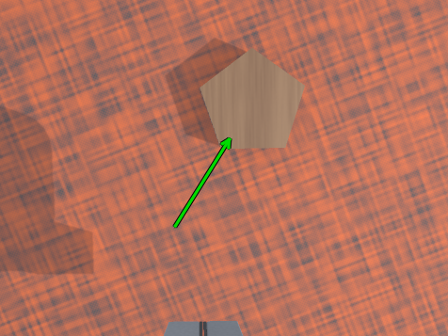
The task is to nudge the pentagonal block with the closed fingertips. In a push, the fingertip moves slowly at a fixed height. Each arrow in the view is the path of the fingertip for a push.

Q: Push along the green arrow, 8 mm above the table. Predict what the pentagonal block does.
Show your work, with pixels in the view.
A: The push goes from (175, 226) to (229, 139).
In the view, it goes mostly up.
The center of mass is at (250, 103).
The push's line passes through the center of mass.
Pushing up, through the center of mass, slides it with almost no turn.
Answer: It slides along with almost no turn.
